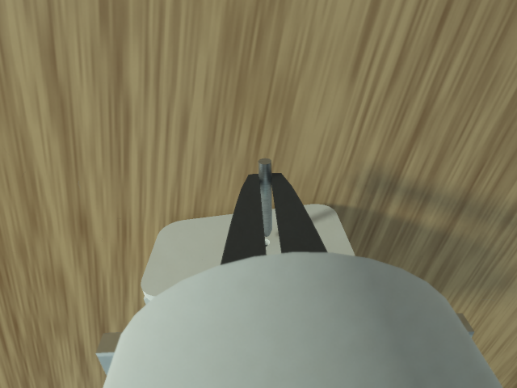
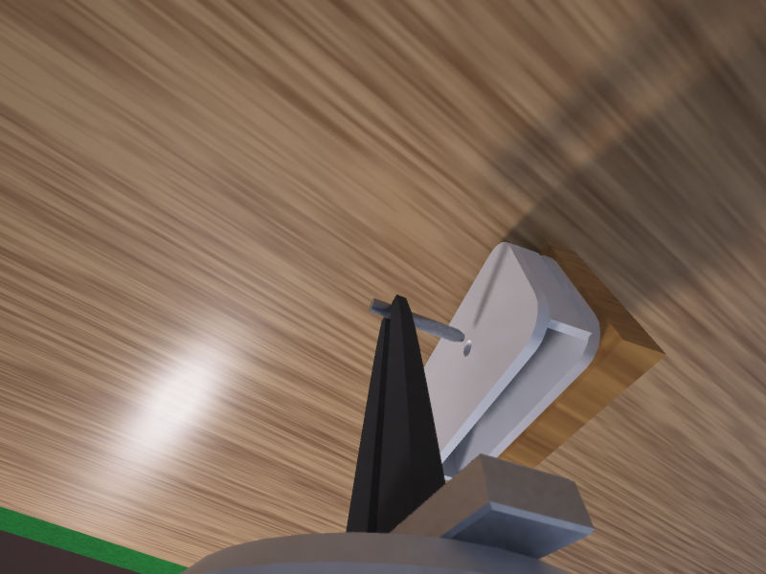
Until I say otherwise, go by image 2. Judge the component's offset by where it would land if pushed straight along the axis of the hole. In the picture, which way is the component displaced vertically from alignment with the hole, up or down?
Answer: Up
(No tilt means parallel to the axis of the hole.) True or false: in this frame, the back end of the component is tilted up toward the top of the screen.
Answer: True
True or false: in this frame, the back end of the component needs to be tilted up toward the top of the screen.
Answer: False
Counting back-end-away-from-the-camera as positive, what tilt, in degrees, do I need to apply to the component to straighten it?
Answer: 6 degrees
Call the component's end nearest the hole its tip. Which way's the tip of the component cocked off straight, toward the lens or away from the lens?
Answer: Away
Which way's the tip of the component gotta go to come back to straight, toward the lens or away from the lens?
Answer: Toward
